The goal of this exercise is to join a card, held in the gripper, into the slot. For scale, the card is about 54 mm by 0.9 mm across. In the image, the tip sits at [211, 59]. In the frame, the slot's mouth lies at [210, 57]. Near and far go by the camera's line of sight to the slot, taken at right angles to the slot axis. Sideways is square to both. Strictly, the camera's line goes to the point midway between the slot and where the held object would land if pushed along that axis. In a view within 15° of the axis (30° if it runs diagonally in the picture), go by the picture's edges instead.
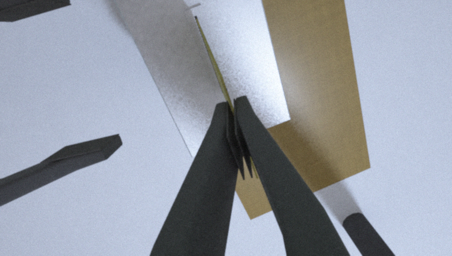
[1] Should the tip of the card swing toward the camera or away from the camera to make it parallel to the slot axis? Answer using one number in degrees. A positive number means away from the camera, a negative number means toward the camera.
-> 3

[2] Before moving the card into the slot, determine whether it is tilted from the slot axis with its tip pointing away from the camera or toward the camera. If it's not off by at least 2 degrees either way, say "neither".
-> toward

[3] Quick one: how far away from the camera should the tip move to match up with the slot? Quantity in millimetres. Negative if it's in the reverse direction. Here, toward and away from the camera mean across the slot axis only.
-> -0.2
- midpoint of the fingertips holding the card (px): [237, 119]
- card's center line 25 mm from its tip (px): [217, 75]
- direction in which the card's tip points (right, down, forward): [-0.18, -0.54, 0.82]
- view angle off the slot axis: 18 degrees
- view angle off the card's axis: 22 degrees
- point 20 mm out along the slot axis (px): [215, 66]
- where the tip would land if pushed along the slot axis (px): [210, 57]
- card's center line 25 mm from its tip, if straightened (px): [217, 72]
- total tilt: 3 degrees
